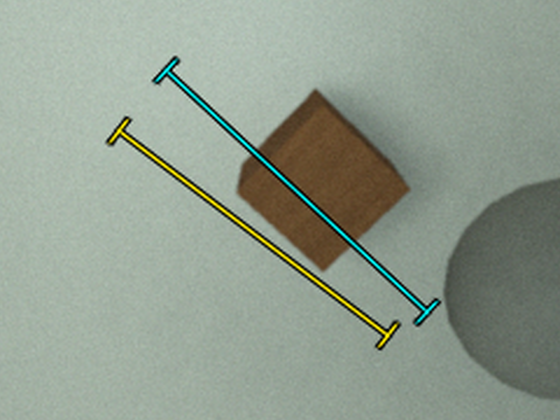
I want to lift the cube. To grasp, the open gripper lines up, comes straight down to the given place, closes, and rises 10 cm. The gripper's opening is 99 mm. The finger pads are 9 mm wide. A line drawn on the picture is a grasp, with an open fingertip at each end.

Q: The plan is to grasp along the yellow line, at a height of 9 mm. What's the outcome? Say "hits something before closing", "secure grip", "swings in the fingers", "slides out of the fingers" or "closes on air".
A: closes on air
